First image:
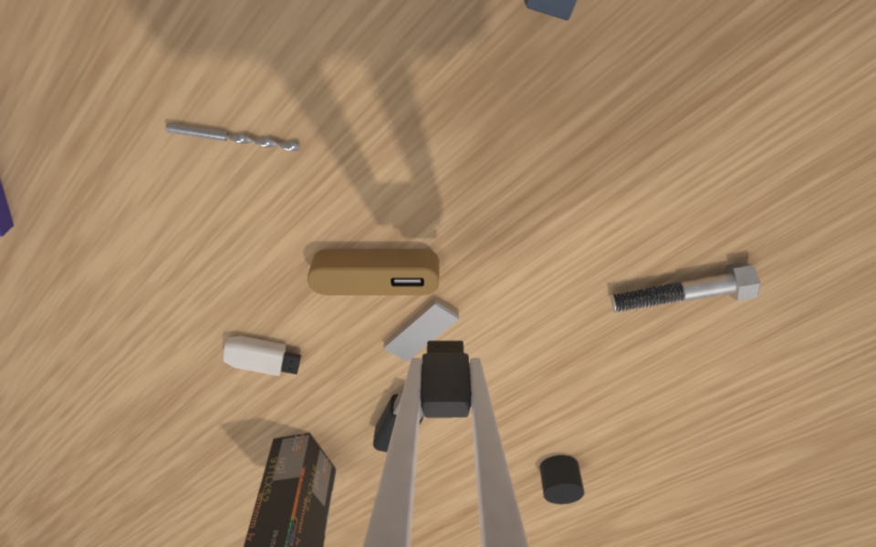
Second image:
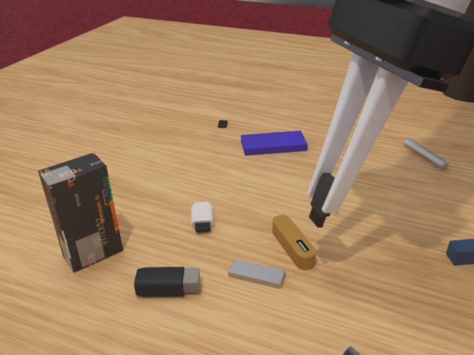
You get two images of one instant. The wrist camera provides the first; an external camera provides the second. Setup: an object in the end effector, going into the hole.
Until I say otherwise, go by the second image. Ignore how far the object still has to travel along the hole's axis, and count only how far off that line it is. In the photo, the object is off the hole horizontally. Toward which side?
The right side

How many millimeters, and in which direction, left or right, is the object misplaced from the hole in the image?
8.5 mm, right

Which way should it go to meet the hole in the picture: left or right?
Left

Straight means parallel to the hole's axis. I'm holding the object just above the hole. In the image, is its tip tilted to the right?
No

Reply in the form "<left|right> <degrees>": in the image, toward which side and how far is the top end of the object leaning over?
right 12

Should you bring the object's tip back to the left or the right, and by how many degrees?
The right, 12°

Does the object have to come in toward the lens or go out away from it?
out

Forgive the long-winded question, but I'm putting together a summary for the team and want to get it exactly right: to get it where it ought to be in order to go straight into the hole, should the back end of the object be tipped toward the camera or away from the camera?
Toward
